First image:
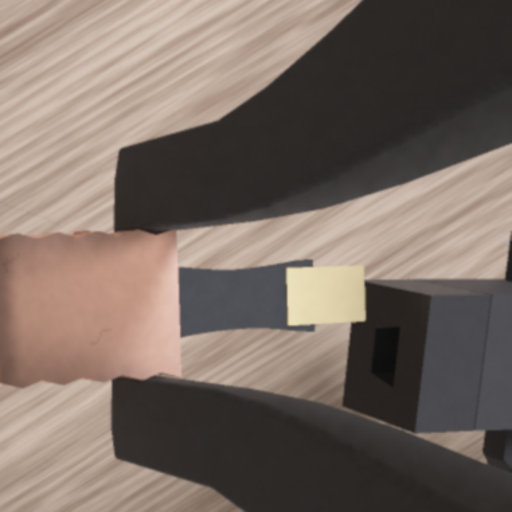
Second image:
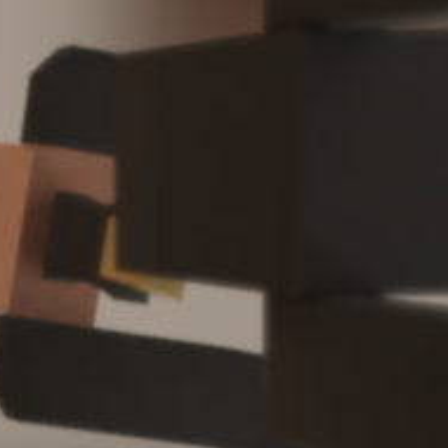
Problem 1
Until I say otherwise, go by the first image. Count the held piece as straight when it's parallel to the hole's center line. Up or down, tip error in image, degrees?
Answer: Up 2°
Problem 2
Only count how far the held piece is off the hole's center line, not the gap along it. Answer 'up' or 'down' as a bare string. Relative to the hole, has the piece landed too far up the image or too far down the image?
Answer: up
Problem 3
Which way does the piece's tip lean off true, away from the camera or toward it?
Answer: Away
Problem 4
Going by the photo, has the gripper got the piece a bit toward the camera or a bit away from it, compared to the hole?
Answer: A bit toward the camera, 1.5 mm.
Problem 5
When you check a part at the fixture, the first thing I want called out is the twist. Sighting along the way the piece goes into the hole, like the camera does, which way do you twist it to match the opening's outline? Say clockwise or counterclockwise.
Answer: clockwise
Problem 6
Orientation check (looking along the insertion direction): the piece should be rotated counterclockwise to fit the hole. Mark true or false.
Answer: False
